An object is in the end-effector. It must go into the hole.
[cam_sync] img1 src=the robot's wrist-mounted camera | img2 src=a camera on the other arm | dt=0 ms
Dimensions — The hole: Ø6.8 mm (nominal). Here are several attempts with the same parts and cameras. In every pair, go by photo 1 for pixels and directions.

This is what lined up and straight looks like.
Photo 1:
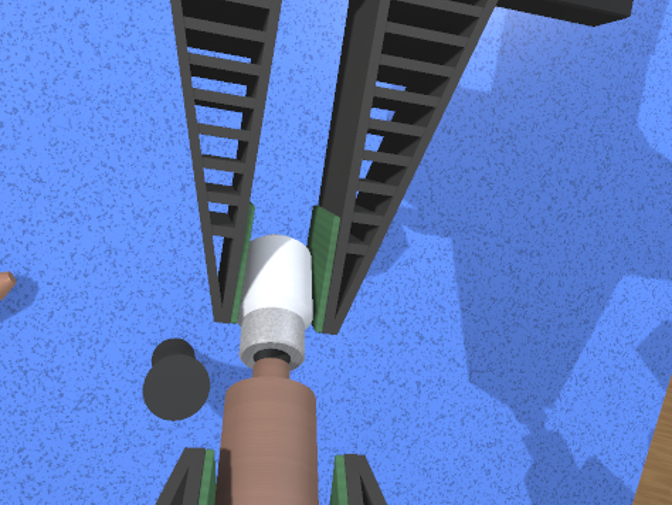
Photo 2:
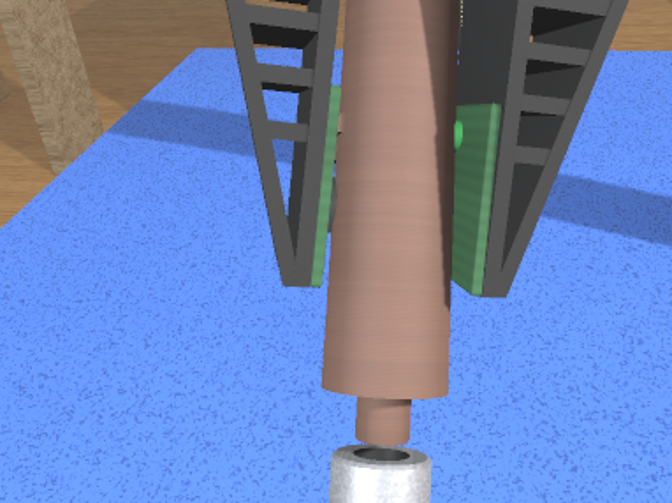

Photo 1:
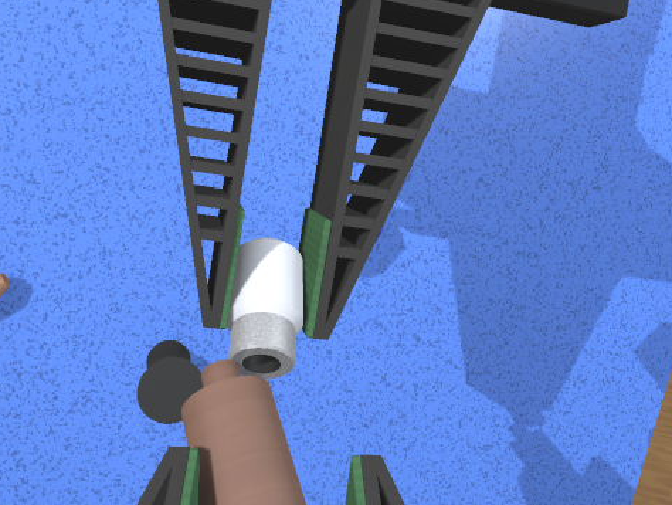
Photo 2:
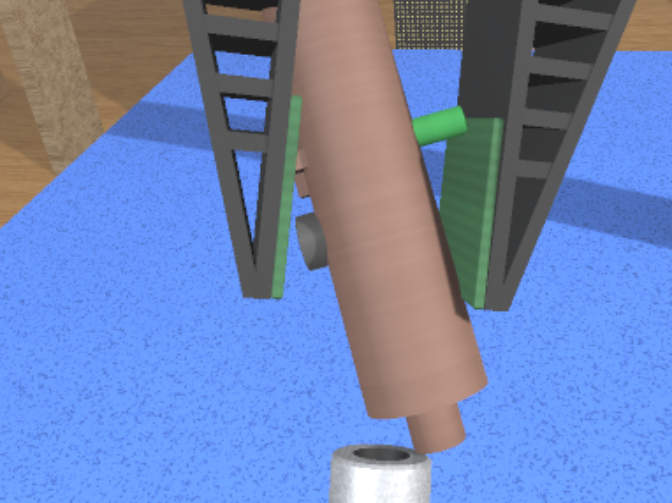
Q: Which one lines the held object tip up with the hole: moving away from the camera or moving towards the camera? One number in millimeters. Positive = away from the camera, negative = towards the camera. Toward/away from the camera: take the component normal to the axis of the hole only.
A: -0.9
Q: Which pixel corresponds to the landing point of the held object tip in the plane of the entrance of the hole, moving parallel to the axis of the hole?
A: [219, 363]

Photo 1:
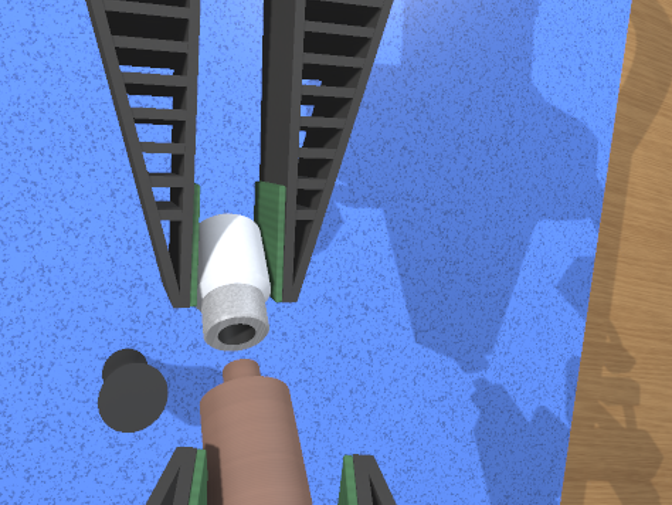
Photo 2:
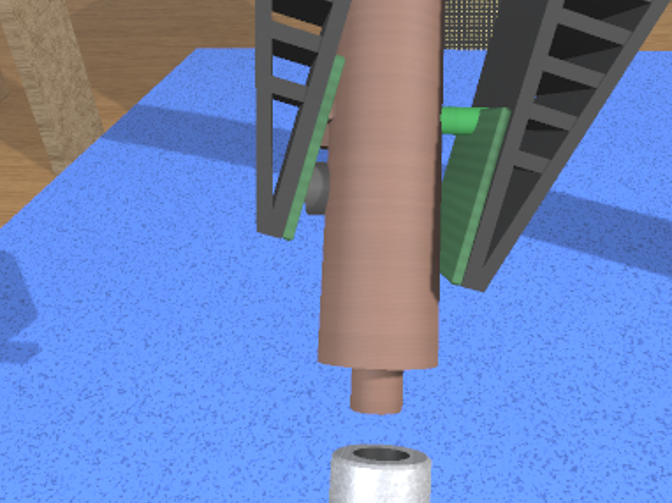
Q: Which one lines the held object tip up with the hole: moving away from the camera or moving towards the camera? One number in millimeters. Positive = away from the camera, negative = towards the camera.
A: -3.9
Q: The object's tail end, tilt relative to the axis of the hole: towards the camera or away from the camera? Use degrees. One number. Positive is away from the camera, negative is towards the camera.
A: 0
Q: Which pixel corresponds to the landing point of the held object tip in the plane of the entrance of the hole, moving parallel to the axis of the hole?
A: [237, 346]
